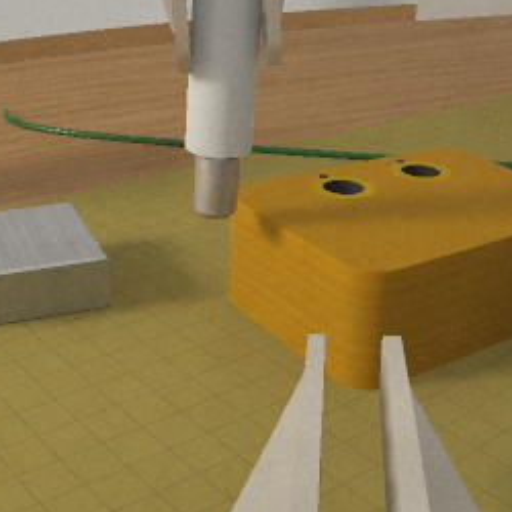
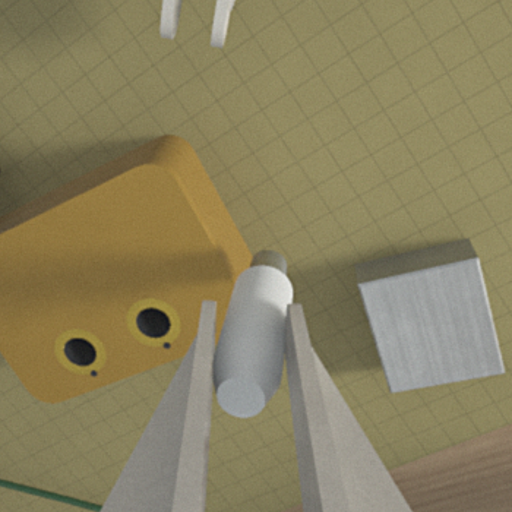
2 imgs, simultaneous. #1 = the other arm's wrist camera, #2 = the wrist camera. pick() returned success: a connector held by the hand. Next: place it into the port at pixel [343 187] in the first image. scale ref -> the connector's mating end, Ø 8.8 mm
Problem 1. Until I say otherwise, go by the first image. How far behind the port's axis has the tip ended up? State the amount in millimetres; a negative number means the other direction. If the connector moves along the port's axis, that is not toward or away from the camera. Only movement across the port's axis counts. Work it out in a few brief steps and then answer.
The first image: tip at (215, 213), port at (343, 187)
The second image: tip at (269, 263), port at (153, 322)
Let g be the gap along the axis, d the offset away from the first image's camera, and s the offset to the right in the first image
s ≈ -27.2 mm
In the first image it looks -7.0 mm out along the axis: 0.94 g + 0.34 d + 0.02 s = -7.0
In the second image it looks -23.6 mm out along the axis: 0.56 g + 0.81 d + 0.19 s = -23.6
Solving: g = 1.8 mm, d = -24.0 mm
Answer: -24.0

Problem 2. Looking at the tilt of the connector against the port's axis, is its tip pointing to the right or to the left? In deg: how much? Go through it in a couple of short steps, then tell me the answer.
Tip at (215, 213)
30 mm back along its center line: (223, 68)
If it were straight, that would be at (217, 68)
The difference has a component of 6.1 px to the right
At about 5.22 px/mm, that's 6.1 / 5.22 = 1.2 mm
Its back end leans asin(1.2 / 30) = 2° that way, so its tip points to the left
Answer: Left, 2 deg

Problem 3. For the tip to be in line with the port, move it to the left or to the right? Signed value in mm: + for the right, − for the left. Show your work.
Tip at (215, 213), port at (343, 187)
Gap along the axis ≈ 2.1 mm
Pushed straight in, it lands at (214, 223)
Its miss has a component of 126.7 px to the left
Scale that way ≈ 4.66 px/mm
Offset = 126.7 / 4.66 = 27.2 mm
Answer: 27.2

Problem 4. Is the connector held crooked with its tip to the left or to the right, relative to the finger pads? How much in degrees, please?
Left, 8 deg
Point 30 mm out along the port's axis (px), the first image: (351, 57)
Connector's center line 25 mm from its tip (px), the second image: (257, 316)
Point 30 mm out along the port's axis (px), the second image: (125, 392)
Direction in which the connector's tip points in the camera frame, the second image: [0.22, -0.39, 0.89]
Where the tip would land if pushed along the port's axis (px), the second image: (269, 260)
